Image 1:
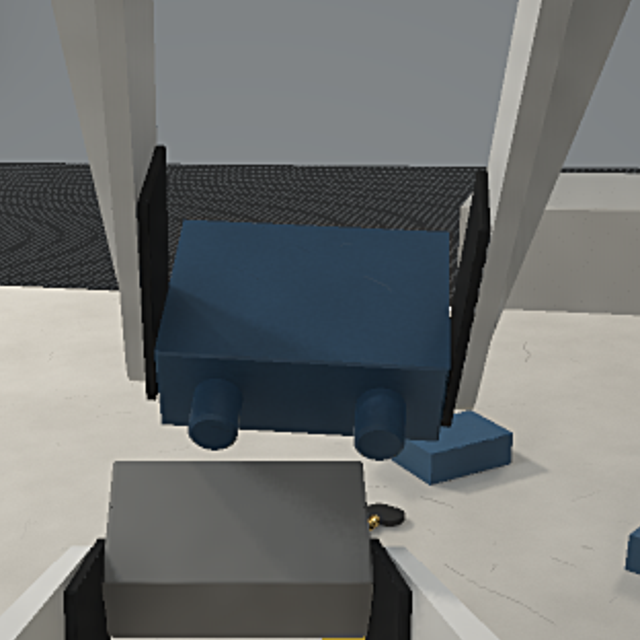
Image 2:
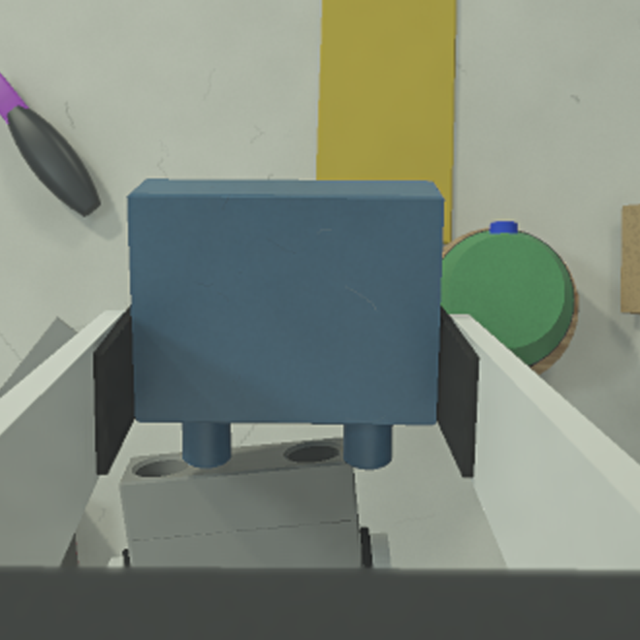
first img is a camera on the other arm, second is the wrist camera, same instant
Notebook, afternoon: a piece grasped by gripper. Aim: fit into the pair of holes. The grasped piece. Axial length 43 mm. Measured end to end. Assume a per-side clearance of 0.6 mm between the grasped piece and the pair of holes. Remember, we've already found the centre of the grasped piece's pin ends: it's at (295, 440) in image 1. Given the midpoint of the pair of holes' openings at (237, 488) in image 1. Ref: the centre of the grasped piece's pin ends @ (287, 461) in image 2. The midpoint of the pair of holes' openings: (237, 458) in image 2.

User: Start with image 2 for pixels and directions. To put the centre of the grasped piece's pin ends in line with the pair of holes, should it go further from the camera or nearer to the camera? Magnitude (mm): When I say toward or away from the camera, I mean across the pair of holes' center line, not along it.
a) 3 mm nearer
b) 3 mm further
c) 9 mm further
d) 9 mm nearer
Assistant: c

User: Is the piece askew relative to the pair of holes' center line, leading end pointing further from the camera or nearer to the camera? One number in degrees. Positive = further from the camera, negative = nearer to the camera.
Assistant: 3

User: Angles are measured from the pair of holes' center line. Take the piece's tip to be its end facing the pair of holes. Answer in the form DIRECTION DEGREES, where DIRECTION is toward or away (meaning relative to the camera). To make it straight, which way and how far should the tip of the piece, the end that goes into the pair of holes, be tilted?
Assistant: toward 3

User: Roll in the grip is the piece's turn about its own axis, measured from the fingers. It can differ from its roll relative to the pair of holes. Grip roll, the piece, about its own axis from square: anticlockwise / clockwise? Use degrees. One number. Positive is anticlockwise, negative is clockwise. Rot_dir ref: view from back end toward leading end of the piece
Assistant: -2

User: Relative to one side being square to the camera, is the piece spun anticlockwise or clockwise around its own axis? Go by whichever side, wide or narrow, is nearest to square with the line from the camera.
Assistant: clockwise

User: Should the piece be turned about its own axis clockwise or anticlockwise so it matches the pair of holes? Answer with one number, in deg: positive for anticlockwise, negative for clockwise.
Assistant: 1

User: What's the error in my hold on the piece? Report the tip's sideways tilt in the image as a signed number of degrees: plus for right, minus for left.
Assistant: -6°

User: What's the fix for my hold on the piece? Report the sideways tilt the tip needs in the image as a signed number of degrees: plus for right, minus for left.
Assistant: 6°
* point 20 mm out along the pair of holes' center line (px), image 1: (237, 401)
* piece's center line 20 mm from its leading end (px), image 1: (304, 350)
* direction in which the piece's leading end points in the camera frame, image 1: [-0.10, 0.78, -0.61]
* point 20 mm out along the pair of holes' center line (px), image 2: (223, 340)
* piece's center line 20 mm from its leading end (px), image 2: (287, 337)
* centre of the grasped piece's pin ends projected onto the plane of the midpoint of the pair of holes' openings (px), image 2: (288, 472)
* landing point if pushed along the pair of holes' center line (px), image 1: (295, 448)
